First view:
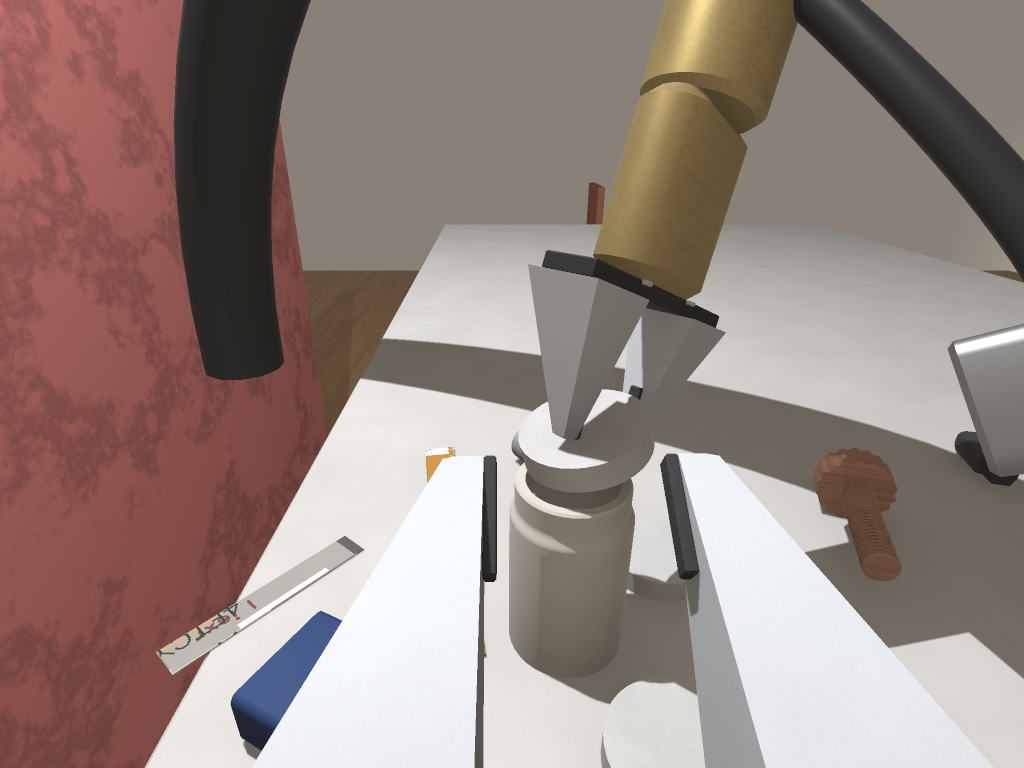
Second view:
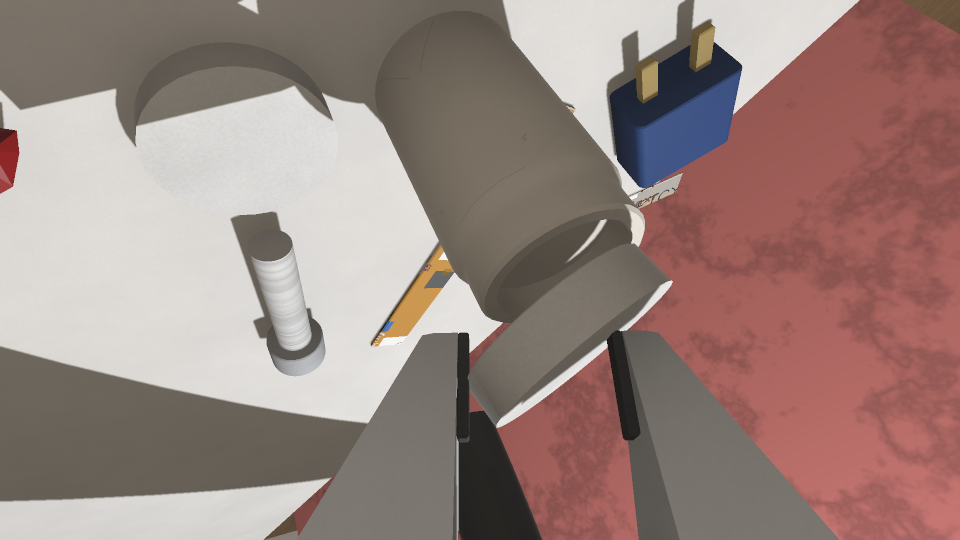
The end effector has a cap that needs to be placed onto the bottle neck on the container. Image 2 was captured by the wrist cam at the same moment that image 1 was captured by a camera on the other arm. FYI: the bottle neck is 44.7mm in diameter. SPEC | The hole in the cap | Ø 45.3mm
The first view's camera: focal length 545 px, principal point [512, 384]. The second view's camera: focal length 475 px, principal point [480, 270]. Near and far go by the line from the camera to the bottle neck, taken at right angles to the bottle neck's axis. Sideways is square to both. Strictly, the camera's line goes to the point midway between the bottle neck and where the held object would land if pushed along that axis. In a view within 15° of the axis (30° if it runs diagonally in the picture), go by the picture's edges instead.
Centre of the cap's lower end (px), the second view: [552, 318]
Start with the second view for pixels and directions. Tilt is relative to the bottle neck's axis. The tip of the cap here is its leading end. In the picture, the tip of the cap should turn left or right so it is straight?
right
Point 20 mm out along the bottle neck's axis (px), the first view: [576, 433]
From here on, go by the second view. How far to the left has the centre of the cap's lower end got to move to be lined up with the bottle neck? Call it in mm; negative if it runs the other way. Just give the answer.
-8.2
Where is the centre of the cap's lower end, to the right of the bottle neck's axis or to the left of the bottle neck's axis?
Left
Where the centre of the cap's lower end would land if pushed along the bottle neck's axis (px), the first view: [586, 469]
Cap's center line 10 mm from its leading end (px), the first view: [583, 427]
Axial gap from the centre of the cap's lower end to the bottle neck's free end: 9.6 mm
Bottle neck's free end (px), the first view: [573, 479]
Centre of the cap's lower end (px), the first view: [587, 448]
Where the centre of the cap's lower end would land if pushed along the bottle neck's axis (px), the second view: [533, 286]
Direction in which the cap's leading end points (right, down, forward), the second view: [-0.60, -0.72, 0.35]
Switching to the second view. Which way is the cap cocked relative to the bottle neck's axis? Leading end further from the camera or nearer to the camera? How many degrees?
11° nearer
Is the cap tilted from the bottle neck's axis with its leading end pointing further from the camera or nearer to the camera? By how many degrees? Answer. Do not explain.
11° nearer
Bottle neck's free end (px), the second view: [565, 272]
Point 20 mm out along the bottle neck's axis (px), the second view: [609, 342]
